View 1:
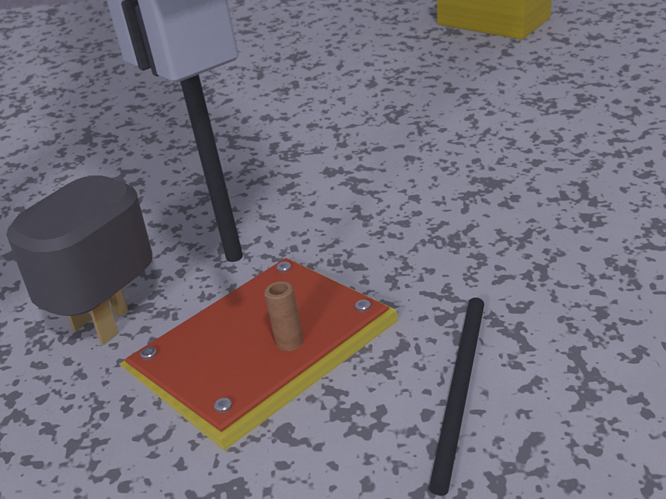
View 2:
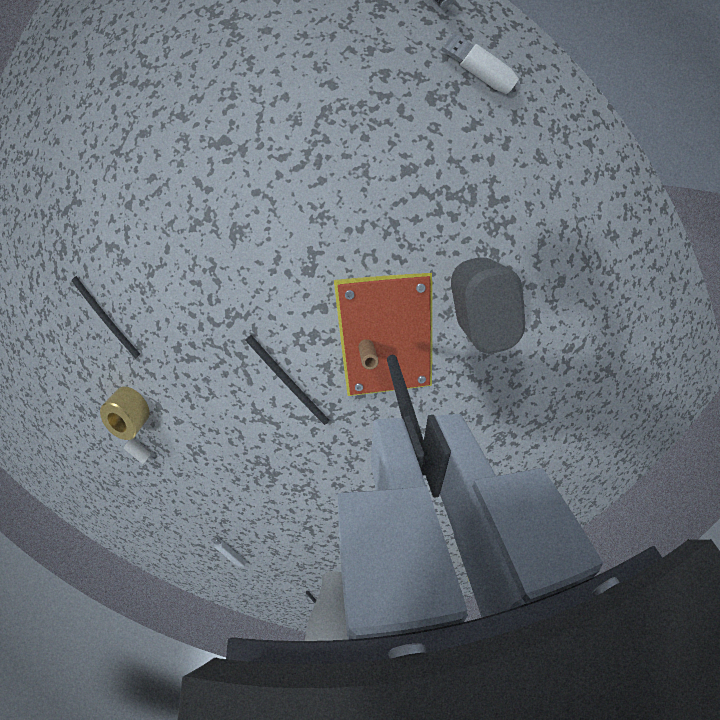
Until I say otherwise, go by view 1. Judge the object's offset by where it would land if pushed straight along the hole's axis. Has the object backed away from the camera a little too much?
Yes

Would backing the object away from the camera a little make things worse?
Yes

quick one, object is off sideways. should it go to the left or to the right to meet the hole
to the right

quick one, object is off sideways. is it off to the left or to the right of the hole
to the left

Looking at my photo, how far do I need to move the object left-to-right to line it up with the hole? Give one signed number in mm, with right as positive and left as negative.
+10 mm

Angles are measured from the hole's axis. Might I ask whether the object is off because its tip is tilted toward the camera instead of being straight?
No

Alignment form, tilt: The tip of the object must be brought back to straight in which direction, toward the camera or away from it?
The tip must be brought back 3° toward the camera.

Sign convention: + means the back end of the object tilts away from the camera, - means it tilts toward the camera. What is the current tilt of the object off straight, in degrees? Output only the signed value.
-3
